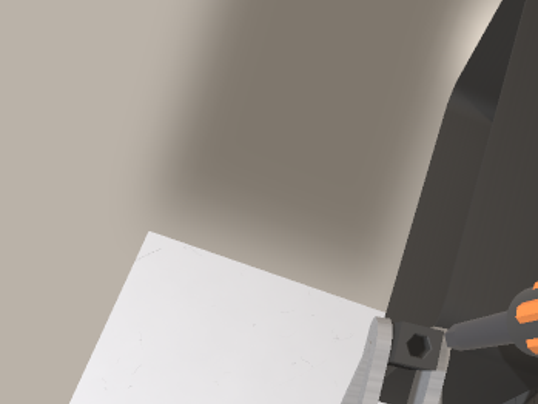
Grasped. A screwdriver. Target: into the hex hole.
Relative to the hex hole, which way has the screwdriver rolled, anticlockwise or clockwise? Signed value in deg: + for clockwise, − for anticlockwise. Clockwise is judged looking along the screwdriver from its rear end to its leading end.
3.7
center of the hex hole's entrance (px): [419, 346]

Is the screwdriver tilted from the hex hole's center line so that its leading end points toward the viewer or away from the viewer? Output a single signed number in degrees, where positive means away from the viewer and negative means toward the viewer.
1.4

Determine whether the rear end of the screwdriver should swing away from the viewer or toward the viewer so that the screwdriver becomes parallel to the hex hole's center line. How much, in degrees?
1.4° away

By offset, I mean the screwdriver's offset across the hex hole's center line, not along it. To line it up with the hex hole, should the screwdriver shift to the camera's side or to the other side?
the other side

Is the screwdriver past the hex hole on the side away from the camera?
No
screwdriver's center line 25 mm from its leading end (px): [487, 331]
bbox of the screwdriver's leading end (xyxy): [445, 326, 466, 348]
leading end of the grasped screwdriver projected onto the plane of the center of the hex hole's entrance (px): [415, 341]
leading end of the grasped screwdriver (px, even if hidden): [456, 337]
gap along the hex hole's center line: 40 mm
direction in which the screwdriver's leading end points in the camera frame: [-0.26, 0.05, 0.96]
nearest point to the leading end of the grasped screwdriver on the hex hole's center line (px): [460, 343]
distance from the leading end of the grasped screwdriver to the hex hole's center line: 2 mm
